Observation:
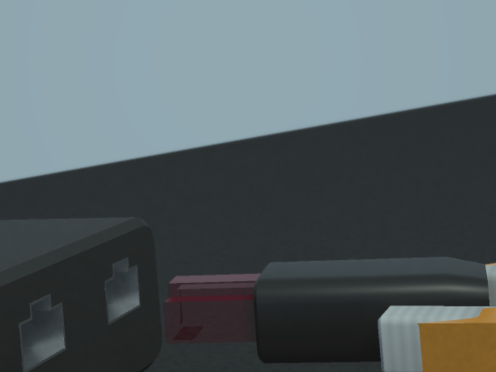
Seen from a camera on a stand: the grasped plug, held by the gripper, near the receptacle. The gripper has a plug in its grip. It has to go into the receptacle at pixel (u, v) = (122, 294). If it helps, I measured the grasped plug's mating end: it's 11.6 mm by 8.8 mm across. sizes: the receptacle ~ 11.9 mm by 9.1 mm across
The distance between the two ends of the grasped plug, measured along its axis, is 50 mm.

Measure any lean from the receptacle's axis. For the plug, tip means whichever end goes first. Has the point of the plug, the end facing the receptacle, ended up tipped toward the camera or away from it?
Toward the camera
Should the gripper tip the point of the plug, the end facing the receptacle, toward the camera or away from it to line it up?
Away from it
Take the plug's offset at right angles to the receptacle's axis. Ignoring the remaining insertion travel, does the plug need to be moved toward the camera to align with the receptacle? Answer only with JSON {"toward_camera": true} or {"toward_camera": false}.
{"toward_camera": false}
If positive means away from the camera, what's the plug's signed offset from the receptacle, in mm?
-13.5 mm
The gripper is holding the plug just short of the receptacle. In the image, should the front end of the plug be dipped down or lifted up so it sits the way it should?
up
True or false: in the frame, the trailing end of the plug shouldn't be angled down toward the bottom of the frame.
False
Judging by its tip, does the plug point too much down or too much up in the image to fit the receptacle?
down
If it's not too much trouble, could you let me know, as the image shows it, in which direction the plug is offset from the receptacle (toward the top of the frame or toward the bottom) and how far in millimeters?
Toward the bottom of the frame, 3.1 mm
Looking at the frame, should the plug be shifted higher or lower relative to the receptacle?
Higher
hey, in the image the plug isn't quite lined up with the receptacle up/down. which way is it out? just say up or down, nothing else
down
